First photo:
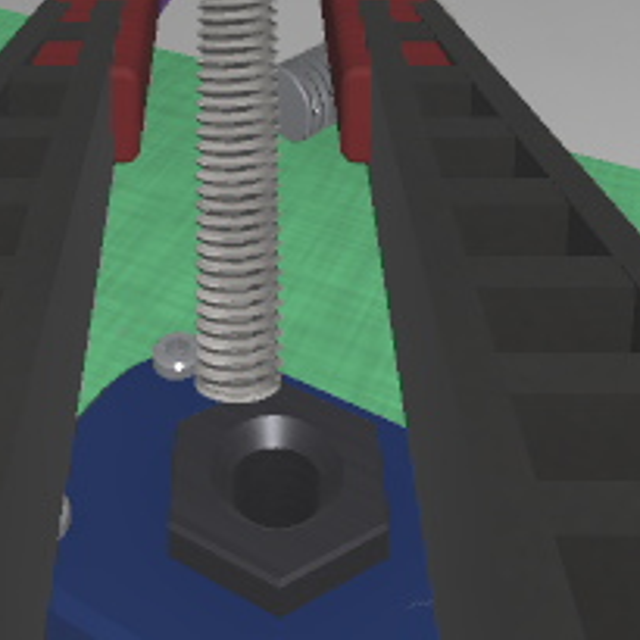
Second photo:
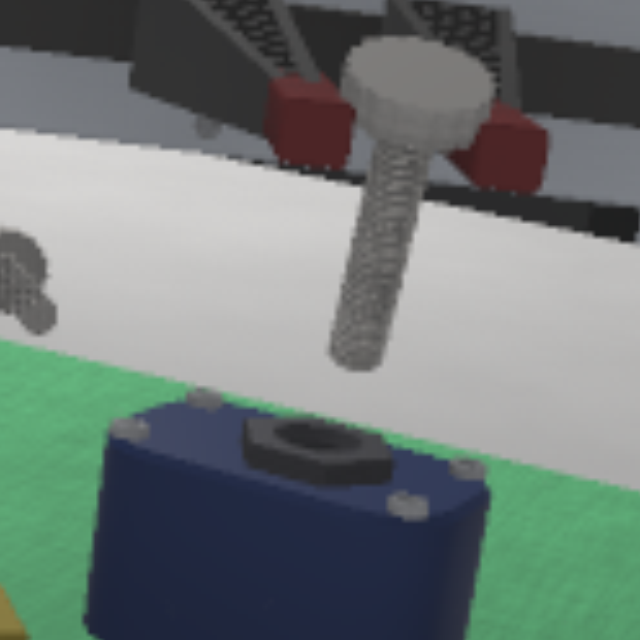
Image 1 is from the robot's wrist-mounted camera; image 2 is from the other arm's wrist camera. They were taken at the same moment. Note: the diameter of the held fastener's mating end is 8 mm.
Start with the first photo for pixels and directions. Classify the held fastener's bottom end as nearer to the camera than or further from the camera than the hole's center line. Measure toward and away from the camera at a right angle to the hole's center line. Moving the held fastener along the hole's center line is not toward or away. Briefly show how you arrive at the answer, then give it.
The first photo: tip at [237, 385], hole at [276, 469]
The second photo: tip at [355, 356], hole at [318, 438]
Let g be the gap along the axis, d the offset away from the first photo's camera, and s the offset to the right in the first photo
s ≈ -3.6 mm
In the first photo it looks 6.3 mm out along the axis: 0.7 g + 0.71 d + 0.01 s = 6.3
In the second photo it looks 11.9 mm out along the axis: 0.96 g - 0.27 d - 0.04 s = 11.9
Solving: g = 11.6 mm, d = -2.5 mm
Final answer: nearer
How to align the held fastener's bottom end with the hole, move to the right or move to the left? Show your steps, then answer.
Tip at [237, 385], hole at [276, 469]
Gap along the axis ≈ 11.6 mm
Pushed straight in, it lands at [237, 492]
Its miss has a component of 38.9 px to the left
Scale that way ≈ 10.7 px/mm
Offset = 38.9 / 10.7 = 3.6 mm
Final answer: right
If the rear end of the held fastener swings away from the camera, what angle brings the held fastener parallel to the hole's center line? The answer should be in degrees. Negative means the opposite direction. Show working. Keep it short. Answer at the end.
If it were straight, the held fastener would be seen about 48° from end-on
It's seen about 69° from end-on
Its rear end leans 69 - 48 = 21° further from the camera, so its tip points nearer to the camera
Final answer: -21
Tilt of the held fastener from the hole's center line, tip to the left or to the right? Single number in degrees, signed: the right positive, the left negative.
0
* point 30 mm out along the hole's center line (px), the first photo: [278, 188]
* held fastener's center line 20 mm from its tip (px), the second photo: [383, 235]
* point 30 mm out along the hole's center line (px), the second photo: [351, 225]
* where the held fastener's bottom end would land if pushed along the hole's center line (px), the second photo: [342, 435]
